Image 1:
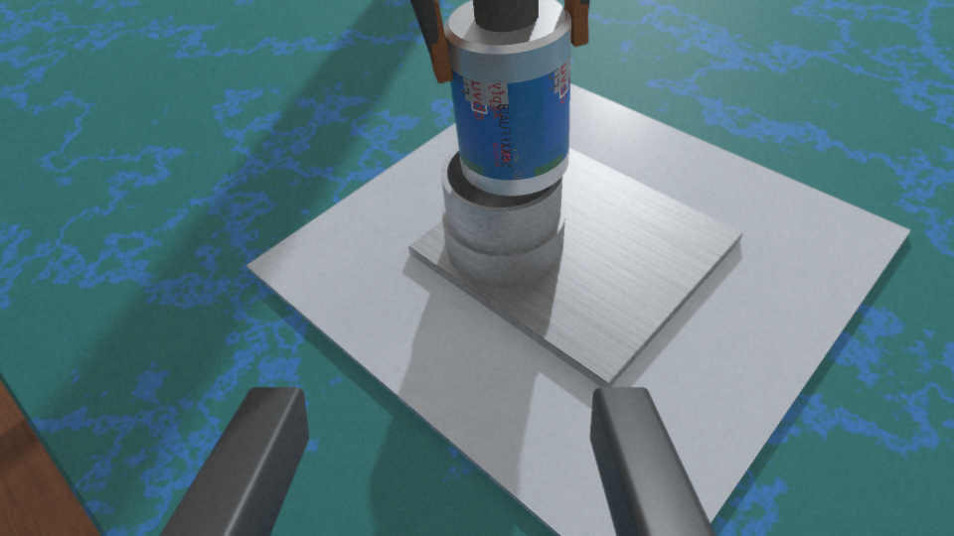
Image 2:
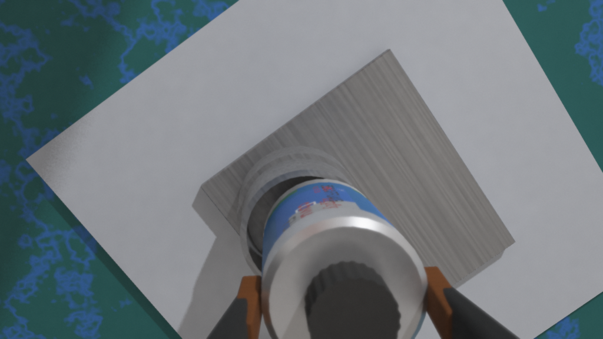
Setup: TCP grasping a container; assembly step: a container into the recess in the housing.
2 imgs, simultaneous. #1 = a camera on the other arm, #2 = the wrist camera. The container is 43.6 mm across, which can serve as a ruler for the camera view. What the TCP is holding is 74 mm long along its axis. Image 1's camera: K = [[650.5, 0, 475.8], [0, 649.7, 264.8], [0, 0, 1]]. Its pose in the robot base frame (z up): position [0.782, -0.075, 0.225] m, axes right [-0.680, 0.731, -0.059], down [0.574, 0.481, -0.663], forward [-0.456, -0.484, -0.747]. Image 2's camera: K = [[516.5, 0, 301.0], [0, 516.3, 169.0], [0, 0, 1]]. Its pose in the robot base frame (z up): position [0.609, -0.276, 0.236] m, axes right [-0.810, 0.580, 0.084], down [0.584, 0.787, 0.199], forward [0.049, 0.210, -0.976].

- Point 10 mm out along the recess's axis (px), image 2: (309, 243)
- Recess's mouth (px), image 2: (306, 234)
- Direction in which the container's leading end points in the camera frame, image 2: [-0.06, -0.15, 0.99]
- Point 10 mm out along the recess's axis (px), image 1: (501, 150)
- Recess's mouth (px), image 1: (501, 169)
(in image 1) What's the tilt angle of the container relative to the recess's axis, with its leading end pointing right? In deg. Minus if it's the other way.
2
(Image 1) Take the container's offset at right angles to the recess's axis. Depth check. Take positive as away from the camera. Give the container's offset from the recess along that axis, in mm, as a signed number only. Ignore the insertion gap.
+1.1
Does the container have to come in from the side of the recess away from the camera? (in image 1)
Yes
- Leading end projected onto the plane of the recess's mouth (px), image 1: (515, 167)
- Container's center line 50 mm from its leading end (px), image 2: (340, 284)
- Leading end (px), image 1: (515, 164)
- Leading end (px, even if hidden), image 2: (321, 235)
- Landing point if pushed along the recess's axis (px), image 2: (321, 234)
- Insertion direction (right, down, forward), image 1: [0.06, 0.66, 0.75]
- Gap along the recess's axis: 1.3 mm
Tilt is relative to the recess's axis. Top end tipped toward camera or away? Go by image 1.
away
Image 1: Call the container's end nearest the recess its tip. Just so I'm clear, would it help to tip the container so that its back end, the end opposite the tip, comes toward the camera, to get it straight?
Yes
